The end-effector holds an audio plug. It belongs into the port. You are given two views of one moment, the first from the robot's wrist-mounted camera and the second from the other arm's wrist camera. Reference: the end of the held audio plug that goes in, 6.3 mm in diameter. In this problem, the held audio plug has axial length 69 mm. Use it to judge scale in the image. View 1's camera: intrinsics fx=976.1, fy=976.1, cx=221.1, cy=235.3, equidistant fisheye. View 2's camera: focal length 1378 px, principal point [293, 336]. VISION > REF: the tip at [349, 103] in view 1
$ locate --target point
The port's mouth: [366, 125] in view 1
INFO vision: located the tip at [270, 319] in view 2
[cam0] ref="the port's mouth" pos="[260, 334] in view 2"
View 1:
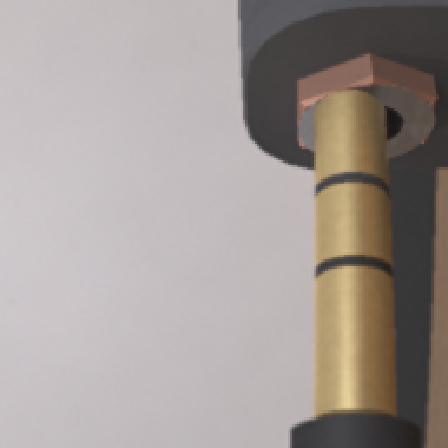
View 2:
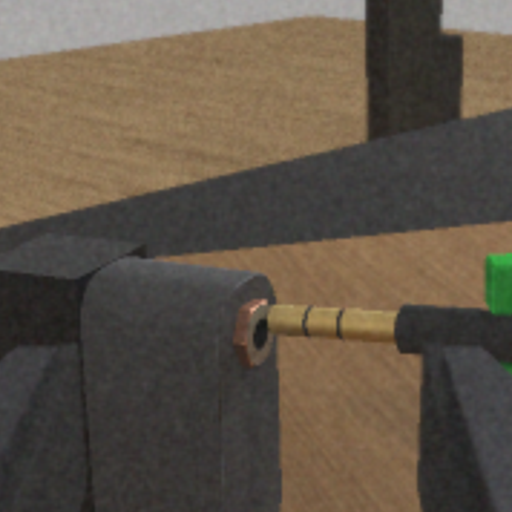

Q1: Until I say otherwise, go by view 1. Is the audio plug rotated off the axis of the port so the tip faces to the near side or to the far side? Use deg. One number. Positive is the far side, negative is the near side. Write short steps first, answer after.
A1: If it were straight, the audio plug would be seen about 55° from end-on
It's seen about 55° from end-on
Its rear end leans 55 - 55 = 0°
Final answer: 0
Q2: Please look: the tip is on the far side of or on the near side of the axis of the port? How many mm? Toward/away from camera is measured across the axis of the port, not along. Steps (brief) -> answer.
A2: View 1: tip at [349, 103], port at [366, 125]
View 2: tip at [270, 319], port at [260, 334]
Let g be the gap along the axis, d the offset away from view 1's camera, and s the offset to the right in view 1
s ≈ -1.4 mm
In view 1 it looks -2.2 mm out along the axis: 0.83 g + 0.55 d = -2.2
In view 2 it looks 1.6 mm out along the axis: 0.9 g - 0.37 d + 0.21 s = 1.6
Solving: g = 0.3 mm, d = -4.4 mm
Final answer: 4.4 mm to the near side
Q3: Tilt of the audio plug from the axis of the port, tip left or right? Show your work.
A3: Tip at [349, 103]
20 mm back along its center line: [354, 311]
If it were straight, that would be at [370, 309]
The difference has a component of 16.5 px left
At about 12.52 px/mm, that's 16.5 / 12.52 = 1.3 mm
Its rear end leans asin(1.3 / 20) = 4° that way, so its tip points right
Final answer: Right
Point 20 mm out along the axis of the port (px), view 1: [388, 324]
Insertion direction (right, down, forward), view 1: [-0.02, -0.88, 0.47]
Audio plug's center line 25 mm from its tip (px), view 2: [380, 327]
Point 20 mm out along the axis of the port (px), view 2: [349, 346]
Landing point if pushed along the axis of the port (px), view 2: [269, 319]
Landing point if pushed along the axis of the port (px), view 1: [349, 100]
